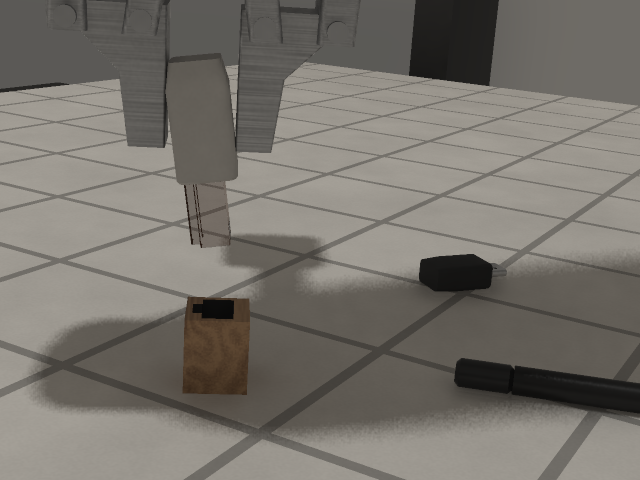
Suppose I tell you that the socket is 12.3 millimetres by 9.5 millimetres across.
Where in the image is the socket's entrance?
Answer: (218, 309)
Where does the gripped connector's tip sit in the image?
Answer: (216, 239)
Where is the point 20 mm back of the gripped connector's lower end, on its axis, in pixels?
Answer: (206, 153)
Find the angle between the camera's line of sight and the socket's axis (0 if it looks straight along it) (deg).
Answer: 69.1
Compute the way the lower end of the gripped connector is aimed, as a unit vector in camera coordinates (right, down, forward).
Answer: [0.08, 0.96, 0.28]
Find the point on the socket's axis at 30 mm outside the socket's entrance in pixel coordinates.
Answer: (222, 183)
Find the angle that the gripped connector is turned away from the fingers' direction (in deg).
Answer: 9.1
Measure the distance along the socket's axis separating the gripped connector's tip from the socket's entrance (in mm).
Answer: 16.7
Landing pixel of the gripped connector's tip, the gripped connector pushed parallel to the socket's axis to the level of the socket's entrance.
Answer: (213, 308)
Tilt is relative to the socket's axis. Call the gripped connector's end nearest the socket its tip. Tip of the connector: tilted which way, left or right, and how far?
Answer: 8.2° to the right
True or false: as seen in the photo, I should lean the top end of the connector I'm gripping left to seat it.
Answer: False
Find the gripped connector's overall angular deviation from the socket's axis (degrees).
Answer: 8.3
